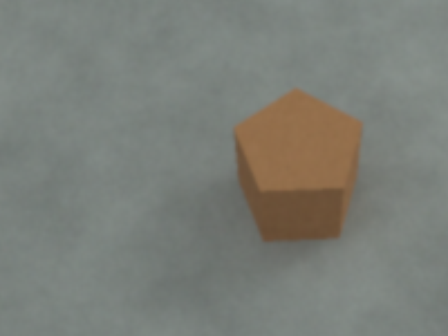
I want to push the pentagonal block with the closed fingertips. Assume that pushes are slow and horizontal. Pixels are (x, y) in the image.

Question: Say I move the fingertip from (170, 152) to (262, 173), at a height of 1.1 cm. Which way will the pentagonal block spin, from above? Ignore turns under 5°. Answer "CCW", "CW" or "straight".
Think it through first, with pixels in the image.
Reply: In the image, it goes mostly right.
The center of mass is at (299, 169). Projected to the push's height, it's at (298, 182).
The push's line passes through the center of mass.
Pushing right, through the center of mass, slides it with almost no turn.
Answer: straight
